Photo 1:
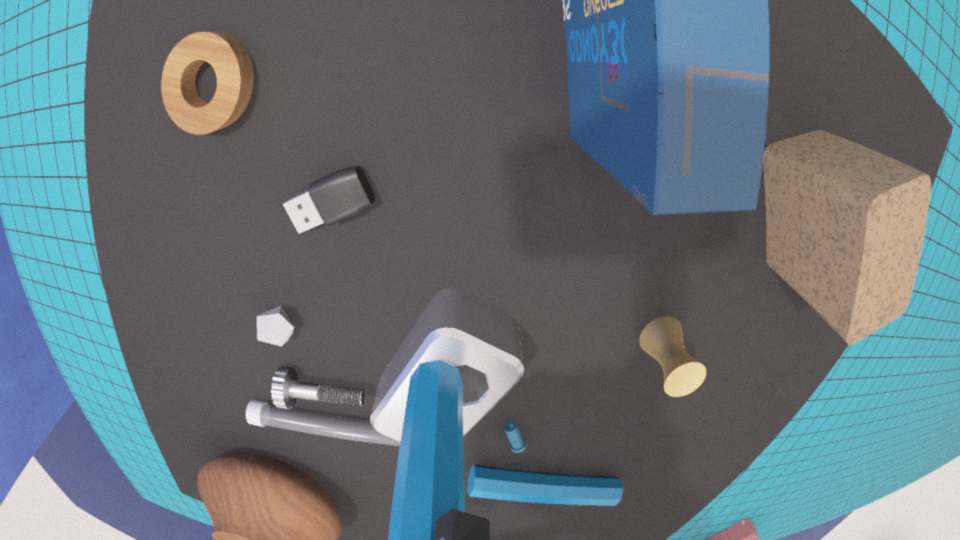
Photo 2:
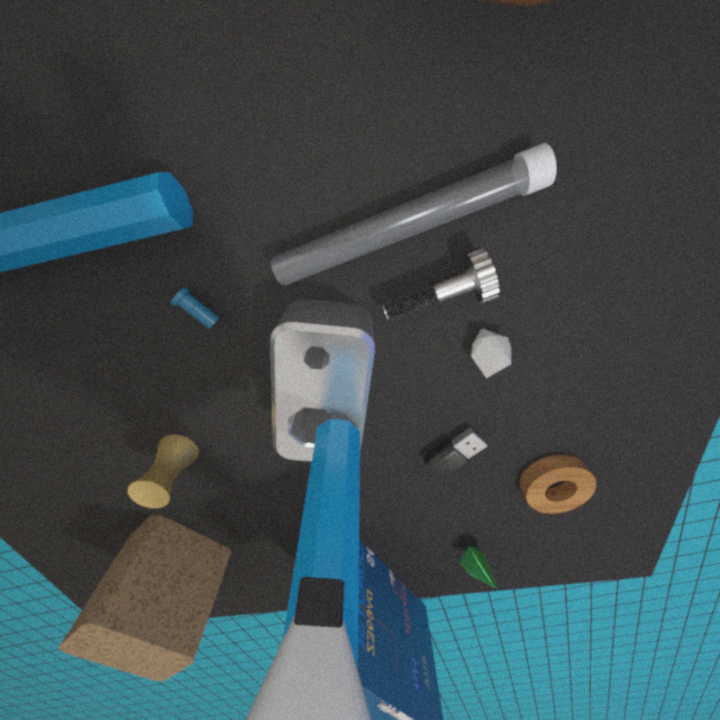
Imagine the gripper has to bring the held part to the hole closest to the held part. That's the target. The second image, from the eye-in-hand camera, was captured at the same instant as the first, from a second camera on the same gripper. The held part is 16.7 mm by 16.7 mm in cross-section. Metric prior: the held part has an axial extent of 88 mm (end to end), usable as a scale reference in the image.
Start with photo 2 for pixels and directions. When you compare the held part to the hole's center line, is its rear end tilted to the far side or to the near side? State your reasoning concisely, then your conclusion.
Leading end at (337, 435)
50 mm back along its center line: (326, 571)
If it were straight, that would be at (326, 564)
The difference has a component of 7.5 px to the far side
At about 2.19 px/mm, that's 7.5 / 2.19 = 3.4 mm
Its rear end leans asin(3.4 / 50) = 4° that way, so its leading end points to the near side
Answer: far side

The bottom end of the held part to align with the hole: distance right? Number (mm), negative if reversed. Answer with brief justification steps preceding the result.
Leading end at (337, 435), hole at (313, 428)
Gap along the axis ≈ 2.7 mm
Pushed straight in, it lands at (338, 430)
Its miss has a component of 25.2 px right
Scale that way ≈ 2.51 px/mm
Offset = 25.2 / 2.51 = 10.0 mm
Answer: -10.0

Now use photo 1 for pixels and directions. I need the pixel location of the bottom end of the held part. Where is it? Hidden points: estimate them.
(436, 380)

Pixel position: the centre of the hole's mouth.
(461, 386)

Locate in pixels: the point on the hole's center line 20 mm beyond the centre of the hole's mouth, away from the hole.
(459, 430)

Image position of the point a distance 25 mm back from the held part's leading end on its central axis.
(432, 434)

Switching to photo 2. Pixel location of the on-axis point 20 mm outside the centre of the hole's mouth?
(306, 466)

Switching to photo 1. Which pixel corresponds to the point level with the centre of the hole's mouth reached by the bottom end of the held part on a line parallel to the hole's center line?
(437, 374)

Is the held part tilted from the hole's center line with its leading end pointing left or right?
left

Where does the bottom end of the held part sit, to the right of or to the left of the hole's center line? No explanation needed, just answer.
left

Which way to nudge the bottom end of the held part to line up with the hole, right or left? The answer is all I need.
right
